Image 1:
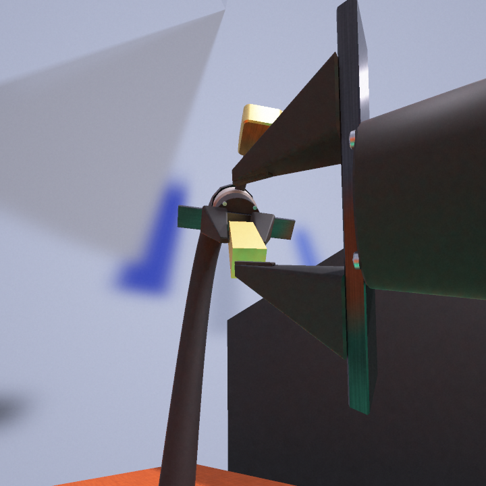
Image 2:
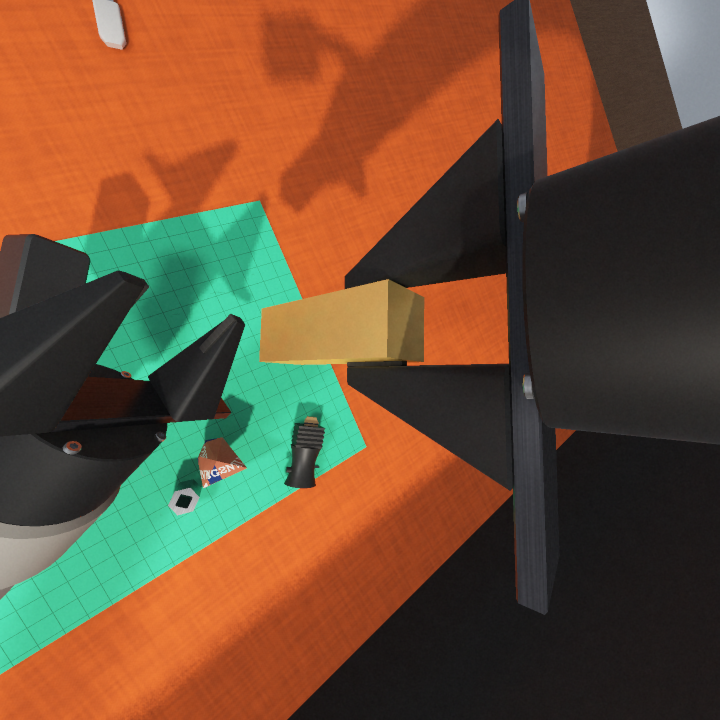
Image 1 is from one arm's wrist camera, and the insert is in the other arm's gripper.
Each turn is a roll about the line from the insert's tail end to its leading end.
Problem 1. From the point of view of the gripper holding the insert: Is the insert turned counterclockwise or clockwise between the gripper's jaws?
clockwise

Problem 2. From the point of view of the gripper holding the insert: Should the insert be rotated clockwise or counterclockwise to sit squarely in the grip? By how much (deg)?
counterclockwise, 5°

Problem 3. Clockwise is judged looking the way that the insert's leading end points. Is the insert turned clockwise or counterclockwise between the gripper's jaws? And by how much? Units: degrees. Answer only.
clockwise, 5°
